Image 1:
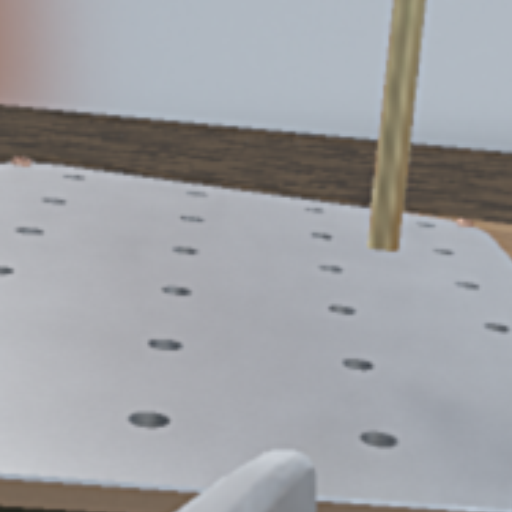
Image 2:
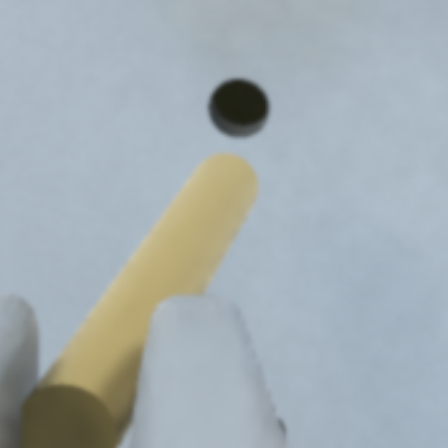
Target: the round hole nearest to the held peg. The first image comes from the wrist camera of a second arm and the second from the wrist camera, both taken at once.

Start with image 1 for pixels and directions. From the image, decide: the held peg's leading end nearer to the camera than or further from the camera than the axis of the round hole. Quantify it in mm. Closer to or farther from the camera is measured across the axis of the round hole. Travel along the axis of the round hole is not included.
0.3 mm nearer
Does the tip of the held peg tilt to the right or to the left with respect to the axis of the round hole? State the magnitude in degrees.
3.2° right
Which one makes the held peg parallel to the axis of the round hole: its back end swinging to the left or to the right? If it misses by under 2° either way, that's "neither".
right
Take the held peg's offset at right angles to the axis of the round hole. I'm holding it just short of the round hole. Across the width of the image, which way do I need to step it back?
To the left.
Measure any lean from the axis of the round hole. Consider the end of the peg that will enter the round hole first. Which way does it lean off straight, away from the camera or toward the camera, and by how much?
Toward the camera, 4.5°
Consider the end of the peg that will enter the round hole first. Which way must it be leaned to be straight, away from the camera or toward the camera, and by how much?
Away from the camera, 4.5°
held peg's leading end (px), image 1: (383, 248)
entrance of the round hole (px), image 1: (358, 364)
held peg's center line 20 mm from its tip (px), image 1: (397, 114)
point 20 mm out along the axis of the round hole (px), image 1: (378, 238)
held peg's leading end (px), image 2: (225, 186)
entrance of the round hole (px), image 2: (238, 108)
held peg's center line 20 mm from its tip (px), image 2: (175, 264)
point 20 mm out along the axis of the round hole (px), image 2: (211, 187)
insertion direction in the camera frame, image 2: [0.10, -0.21, 0.97]
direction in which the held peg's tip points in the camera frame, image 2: [0.15, -0.12, 0.98]
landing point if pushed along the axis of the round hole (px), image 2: (249, 113)
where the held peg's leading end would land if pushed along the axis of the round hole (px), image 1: (363, 365)
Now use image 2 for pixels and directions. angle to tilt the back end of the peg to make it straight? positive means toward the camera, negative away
-3.7°
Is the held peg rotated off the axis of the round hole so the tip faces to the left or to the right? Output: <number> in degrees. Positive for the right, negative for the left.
4.1
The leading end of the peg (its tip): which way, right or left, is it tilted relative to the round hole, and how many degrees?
Right, 4.1°
